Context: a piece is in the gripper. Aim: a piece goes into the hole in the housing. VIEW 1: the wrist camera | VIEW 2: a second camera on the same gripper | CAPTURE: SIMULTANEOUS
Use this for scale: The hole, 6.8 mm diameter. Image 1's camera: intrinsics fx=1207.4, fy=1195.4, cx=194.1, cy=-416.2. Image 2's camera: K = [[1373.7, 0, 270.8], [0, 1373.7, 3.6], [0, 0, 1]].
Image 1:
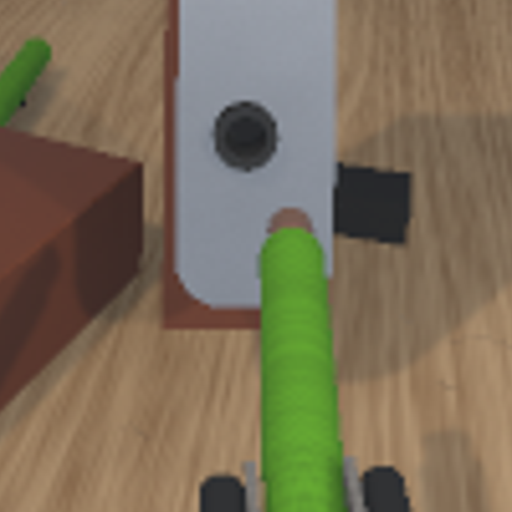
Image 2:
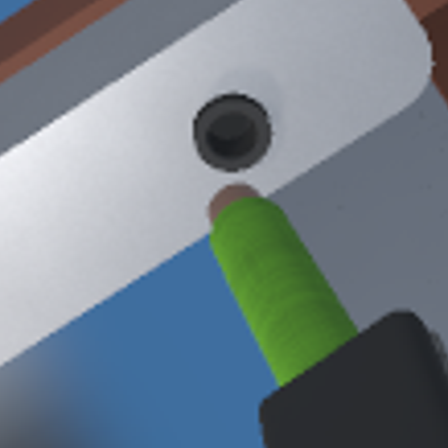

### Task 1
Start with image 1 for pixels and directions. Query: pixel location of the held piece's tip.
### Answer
[290, 227]

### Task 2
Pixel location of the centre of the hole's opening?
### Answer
[246, 139]

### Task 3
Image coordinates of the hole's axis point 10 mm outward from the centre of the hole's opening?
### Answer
[249, 167]

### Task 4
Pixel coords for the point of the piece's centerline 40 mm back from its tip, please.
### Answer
[302, 461]

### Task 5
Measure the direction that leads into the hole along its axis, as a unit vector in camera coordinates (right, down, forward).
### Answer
[-0.01, 0.02, 1.00]

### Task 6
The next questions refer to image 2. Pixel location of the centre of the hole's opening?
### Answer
[233, 136]

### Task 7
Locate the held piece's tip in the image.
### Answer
[235, 208]

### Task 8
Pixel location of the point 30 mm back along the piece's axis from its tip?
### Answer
[311, 345]

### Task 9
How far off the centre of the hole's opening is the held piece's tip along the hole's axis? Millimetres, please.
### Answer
28 mm

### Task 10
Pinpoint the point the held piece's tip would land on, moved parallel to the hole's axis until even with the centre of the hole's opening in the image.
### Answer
[214, 108]

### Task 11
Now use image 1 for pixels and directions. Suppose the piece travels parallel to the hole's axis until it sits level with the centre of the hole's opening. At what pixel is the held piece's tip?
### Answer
[275, 140]

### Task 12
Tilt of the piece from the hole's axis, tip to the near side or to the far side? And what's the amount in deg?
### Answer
near side, 7°

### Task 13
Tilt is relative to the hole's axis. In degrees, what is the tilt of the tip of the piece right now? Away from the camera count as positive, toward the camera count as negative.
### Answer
-7°

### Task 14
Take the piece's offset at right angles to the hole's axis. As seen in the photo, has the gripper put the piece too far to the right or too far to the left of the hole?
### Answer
It has put it too far to the right.

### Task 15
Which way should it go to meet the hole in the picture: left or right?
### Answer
Left

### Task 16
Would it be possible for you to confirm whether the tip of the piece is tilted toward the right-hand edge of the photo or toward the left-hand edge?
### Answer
It is tilted toward the right-hand edge.

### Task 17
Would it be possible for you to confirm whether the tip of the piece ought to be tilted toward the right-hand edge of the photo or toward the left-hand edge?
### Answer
It ought to be tilted toward the left-hand edge.

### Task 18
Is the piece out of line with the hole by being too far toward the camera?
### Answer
No

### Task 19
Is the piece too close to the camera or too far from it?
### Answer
Too far

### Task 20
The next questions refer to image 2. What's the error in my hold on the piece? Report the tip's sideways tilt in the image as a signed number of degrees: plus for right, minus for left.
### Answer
-8°

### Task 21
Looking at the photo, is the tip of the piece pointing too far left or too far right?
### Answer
It's pointing too far left.
